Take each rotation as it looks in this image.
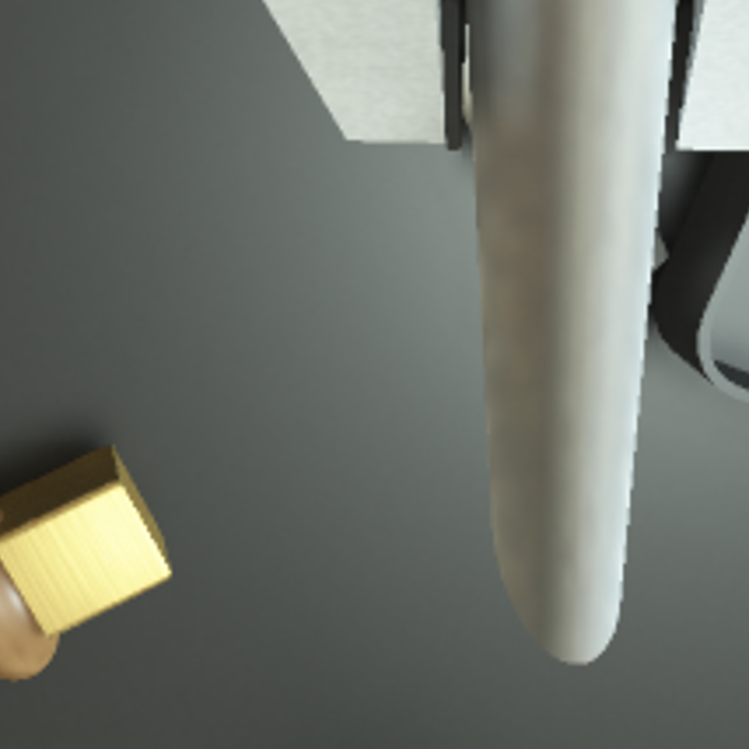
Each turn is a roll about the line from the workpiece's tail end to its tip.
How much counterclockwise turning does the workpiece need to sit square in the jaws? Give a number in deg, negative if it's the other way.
-13
